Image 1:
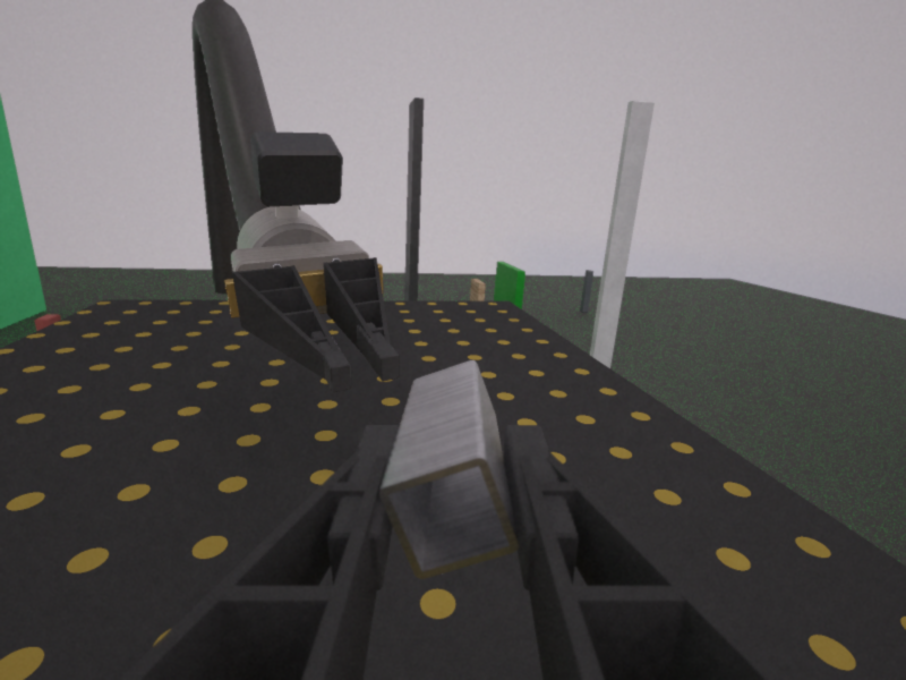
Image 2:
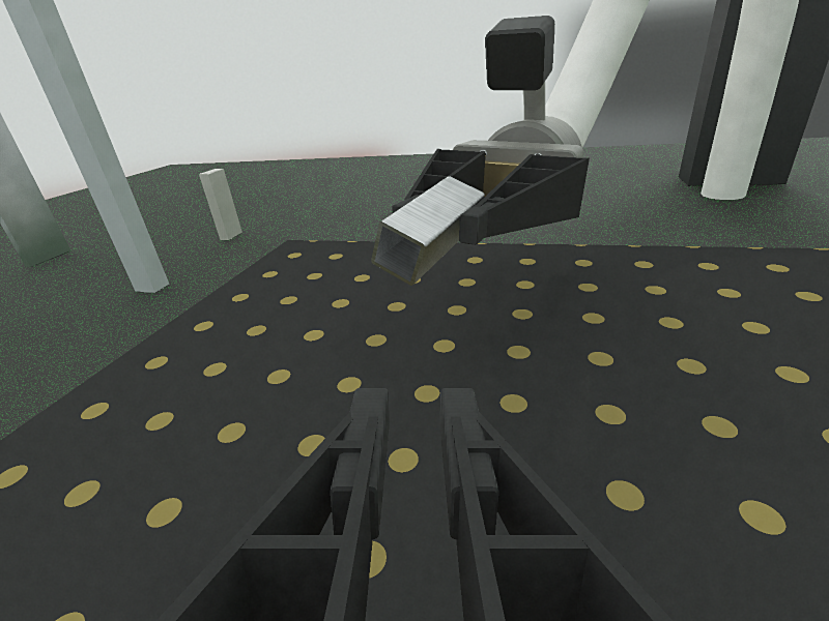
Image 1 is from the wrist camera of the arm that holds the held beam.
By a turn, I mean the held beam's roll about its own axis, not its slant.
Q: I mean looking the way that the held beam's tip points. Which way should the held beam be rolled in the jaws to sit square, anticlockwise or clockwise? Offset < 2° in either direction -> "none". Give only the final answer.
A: clockwise
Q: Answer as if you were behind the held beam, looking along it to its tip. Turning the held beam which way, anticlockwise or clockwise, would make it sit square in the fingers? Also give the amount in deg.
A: clockwise, 20°
